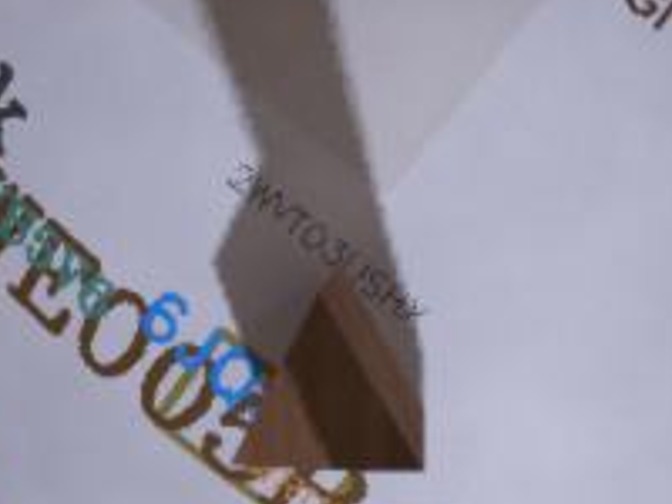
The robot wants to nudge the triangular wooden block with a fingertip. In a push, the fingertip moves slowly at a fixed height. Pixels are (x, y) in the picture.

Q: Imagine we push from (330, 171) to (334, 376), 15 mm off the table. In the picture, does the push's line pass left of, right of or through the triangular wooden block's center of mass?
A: Through it

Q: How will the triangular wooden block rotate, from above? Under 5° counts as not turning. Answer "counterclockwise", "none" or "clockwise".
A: none
